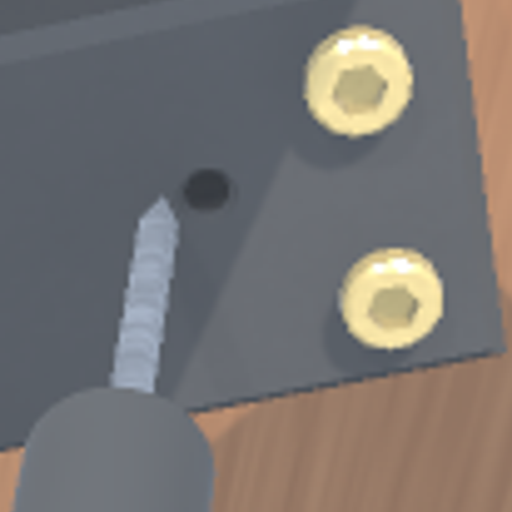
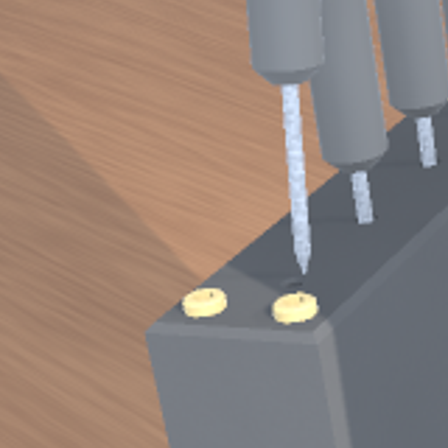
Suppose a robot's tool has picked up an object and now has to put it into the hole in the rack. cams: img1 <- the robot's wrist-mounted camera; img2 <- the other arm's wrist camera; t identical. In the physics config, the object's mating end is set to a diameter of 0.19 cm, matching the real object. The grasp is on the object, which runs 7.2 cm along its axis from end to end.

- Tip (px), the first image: (162, 199)
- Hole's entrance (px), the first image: (207, 196)
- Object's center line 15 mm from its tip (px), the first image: (138, 351)
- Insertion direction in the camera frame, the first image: [0.00, -0.64, 0.77]
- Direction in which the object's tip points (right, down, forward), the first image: [0.13, -0.64, 0.76]
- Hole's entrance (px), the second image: (293, 282)
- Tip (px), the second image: (304, 273)
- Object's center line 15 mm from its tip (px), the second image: (294, 151)
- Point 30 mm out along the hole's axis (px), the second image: (249, 39)
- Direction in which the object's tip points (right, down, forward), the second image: [0.08, 0.93, 0.35]
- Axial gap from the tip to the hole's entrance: 0 mm
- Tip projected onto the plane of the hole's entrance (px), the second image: (304, 275)
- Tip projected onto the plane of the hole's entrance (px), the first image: (162, 197)
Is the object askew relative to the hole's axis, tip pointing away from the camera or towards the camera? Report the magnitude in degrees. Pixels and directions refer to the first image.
1° away
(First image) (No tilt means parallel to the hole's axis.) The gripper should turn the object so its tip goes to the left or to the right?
So the tip goes to the left.
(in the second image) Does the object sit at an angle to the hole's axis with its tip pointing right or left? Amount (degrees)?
5° left
